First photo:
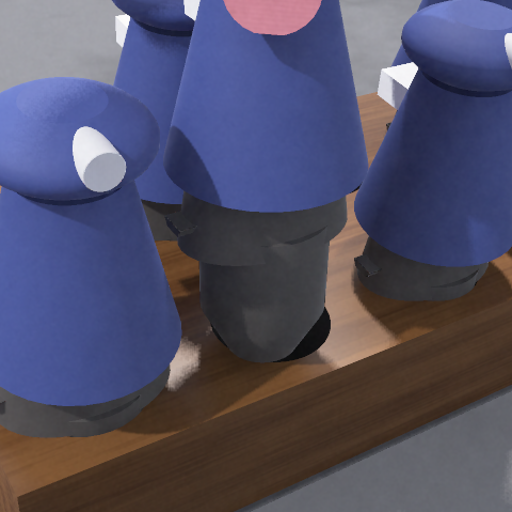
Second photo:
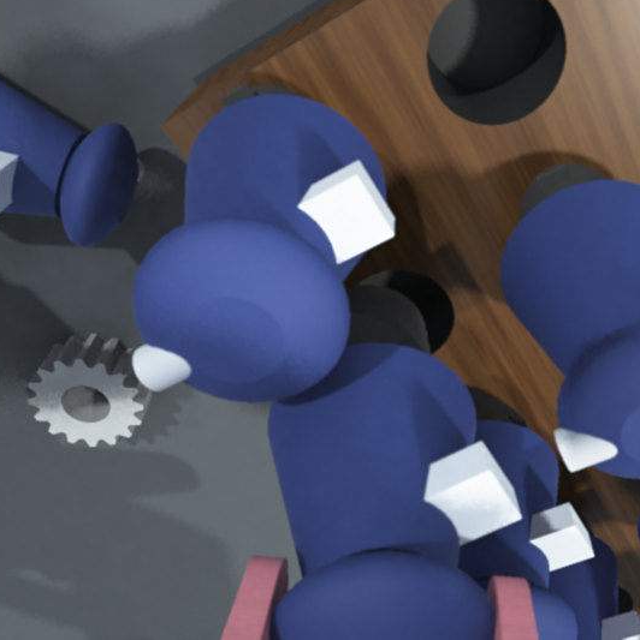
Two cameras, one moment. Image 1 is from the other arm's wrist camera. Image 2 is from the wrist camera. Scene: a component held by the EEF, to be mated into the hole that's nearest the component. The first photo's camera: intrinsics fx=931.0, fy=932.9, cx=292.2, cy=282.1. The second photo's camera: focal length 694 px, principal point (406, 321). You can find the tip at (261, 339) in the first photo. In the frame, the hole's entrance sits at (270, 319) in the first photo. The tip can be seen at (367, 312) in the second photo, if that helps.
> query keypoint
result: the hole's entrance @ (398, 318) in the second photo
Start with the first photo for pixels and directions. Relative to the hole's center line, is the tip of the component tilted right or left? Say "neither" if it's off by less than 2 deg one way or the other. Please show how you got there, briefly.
Tip at (261, 339)
50 mm back along its center line: (268, 71)
If it were straight, that would be at (286, 83)
The difference has a component of 19.1 px left
At about 6.98 px/mm, that's 19.1 / 6.98 = 2.7 mm
Its tail end leans asin(2.7 / 50) = 3° that way, so its tip points right
Answer: right
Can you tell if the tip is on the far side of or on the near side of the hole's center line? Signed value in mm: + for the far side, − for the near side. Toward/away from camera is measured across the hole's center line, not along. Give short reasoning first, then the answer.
The first photo: tip at (261, 339), hole at (270, 319)
The second photo: tip at (367, 312), hole at (398, 318)
Let g be the gap along the axis, d the offset away from the first photo's camera, and s the offset to the right in the first photo
s ≈ -1.2 mm
In the first photo it looks -3.7 mm out along the axis: 0.74 g + 0.67 d = -3.7
In the second photo it looks -6.2 mm across the axis (right is positive): 1.0 d - 0.08 s = -6.2
Solving: g = 0.7 mm, d = -6.3 mm
Answer: -6.3
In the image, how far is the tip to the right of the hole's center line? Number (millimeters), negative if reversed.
-1.2
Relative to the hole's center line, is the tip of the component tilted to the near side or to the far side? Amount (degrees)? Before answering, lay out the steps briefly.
If it were straight, the component would be seen about 47° from end-on
It's seen about 51° from end-on
Its tail end leans 51 - 47 = 4° to the far side, so its tip points to the near side
Answer: near side, 4 deg
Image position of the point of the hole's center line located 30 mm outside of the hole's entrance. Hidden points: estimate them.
(284, 181)
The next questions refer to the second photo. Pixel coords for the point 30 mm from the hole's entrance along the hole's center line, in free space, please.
(396, 420)
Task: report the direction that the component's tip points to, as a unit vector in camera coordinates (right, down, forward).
[-0.07, -0.51, 0.86]
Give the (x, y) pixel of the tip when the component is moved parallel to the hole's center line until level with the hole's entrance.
(367, 310)
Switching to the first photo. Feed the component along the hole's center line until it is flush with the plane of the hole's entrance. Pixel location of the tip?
(261, 342)
